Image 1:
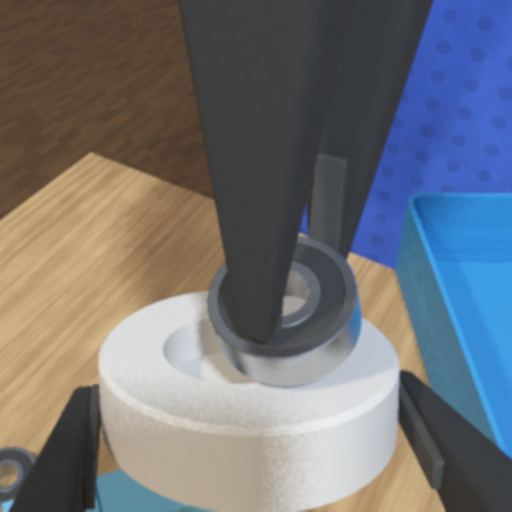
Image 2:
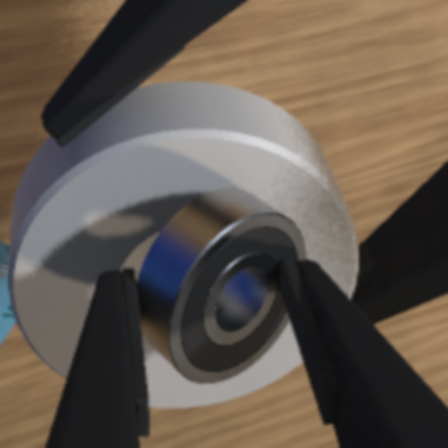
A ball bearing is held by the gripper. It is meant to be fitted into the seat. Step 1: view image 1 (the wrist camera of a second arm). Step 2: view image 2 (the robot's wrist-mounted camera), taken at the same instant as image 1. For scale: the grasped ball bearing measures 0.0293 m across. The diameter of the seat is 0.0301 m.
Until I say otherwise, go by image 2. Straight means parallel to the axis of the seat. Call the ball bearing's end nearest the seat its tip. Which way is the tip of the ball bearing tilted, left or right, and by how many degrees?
Left, 32 degrees

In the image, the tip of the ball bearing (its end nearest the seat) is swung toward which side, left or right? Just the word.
left

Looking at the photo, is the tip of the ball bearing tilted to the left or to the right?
To the left.

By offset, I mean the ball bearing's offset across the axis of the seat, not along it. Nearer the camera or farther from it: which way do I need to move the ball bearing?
Farther from it.
